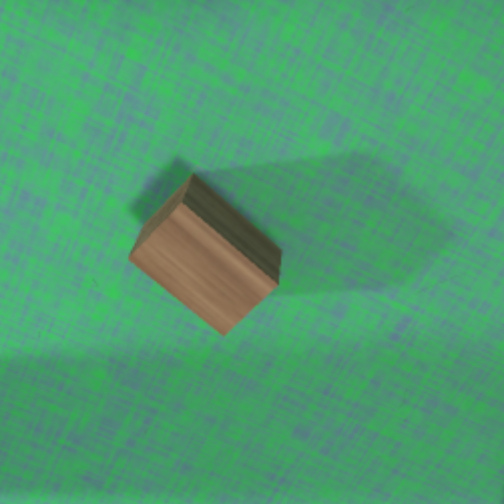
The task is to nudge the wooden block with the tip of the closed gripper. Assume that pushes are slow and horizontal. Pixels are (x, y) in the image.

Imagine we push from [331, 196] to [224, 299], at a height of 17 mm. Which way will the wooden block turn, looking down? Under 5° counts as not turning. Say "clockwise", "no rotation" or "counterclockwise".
clockwise
